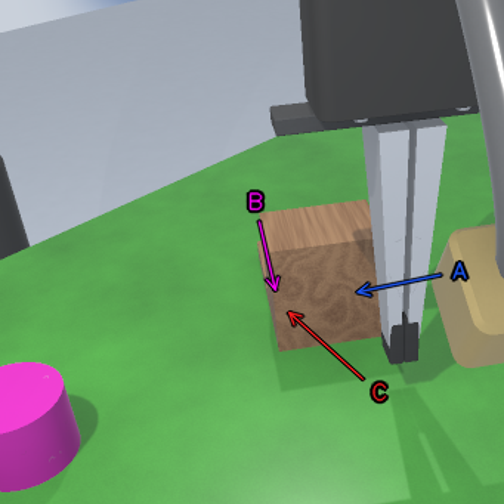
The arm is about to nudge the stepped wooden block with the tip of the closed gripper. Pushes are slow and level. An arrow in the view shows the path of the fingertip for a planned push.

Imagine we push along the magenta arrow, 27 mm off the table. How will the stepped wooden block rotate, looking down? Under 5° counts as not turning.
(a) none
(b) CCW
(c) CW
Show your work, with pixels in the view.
The push goes from (259, 221) to (275, 289).
In the view, it goes mostly down.
The center of mass is at (320, 272). Projected to the push's height, it's at (319, 264).
The push's line passes left of the center of mass.
Pushing down, left of the center of mass, turns it counterclockwise.
Answer: b
